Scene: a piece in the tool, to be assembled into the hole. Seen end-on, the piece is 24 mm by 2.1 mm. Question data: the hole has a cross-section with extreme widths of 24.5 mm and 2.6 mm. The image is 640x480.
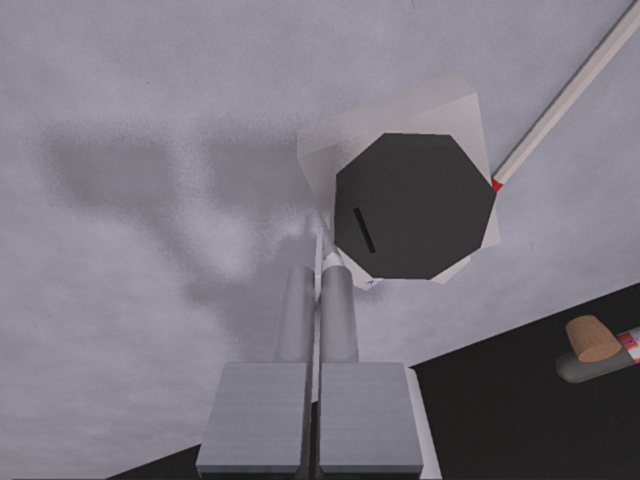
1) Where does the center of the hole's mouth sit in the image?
(364, 231)
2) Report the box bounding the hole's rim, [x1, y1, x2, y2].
[352, 207, 376, 253]
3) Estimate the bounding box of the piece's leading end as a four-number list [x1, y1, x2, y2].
[317, 226, 323, 271]
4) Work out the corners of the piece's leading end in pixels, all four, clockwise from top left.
(317, 226), (322, 226), (323, 271), (318, 271)
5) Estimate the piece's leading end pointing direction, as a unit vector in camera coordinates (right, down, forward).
[0.00, -0.53, 0.85]
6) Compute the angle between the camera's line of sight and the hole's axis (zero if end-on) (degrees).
33
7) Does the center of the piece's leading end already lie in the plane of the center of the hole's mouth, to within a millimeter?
no
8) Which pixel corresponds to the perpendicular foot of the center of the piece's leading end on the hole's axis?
(365, 235)
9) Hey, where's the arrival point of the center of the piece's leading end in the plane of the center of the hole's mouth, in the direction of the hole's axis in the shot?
(320, 245)
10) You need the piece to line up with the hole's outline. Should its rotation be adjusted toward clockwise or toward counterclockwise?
It should be adjusted toward counterclockwise.
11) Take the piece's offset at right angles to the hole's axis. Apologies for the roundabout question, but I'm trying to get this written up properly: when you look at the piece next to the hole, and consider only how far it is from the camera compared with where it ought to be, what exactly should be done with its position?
Move it closer to the camera
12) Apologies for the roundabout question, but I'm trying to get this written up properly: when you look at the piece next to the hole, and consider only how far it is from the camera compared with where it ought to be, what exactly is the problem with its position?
It's too far from the camera
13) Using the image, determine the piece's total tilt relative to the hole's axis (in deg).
0
